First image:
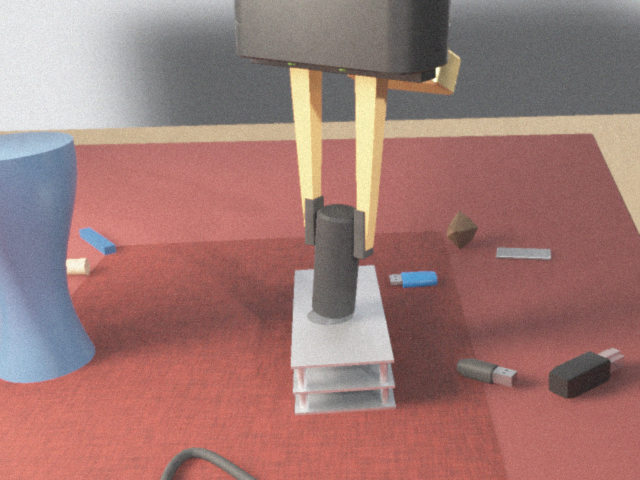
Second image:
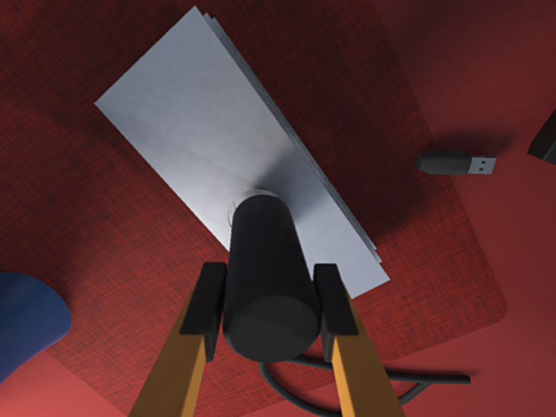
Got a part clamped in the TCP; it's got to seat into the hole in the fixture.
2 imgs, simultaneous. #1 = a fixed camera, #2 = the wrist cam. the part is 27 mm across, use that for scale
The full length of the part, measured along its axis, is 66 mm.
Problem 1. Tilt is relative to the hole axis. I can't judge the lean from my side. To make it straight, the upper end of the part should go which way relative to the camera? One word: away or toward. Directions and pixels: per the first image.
away
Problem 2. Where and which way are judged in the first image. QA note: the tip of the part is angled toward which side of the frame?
Left
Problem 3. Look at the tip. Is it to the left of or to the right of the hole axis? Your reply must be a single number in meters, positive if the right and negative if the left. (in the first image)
0.002
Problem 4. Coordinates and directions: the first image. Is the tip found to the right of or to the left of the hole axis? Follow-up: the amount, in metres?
right, 0.002 m
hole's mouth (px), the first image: (330, 315)
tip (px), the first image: (333, 309)
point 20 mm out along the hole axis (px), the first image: (328, 285)
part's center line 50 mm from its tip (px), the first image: (338, 235)
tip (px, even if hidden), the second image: (262, 220)
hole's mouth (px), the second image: (258, 218)
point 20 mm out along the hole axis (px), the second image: (253, 240)
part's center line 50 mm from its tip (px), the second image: (269, 292)
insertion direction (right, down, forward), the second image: [0.05, -0.41, 0.91]
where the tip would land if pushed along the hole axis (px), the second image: (262, 217)
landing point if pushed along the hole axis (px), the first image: (333, 315)
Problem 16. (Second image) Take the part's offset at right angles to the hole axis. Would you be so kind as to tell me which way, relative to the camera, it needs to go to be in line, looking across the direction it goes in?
Away from the camera
